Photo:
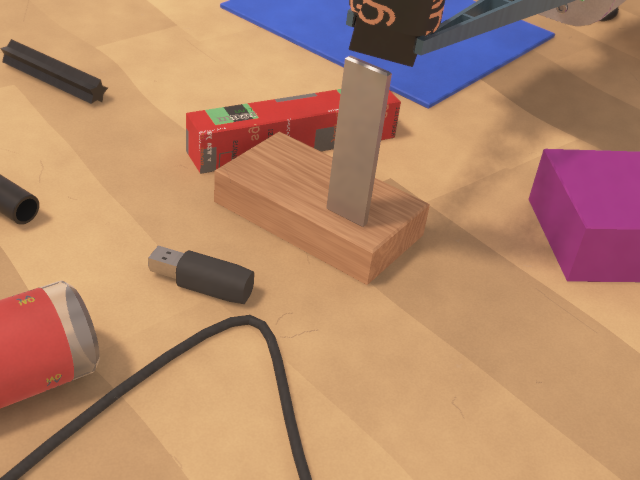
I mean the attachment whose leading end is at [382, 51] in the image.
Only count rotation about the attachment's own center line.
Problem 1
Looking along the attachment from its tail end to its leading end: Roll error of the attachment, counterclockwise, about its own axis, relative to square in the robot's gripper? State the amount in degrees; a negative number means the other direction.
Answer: +26

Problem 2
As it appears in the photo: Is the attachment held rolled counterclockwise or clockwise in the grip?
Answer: Counterclockwise
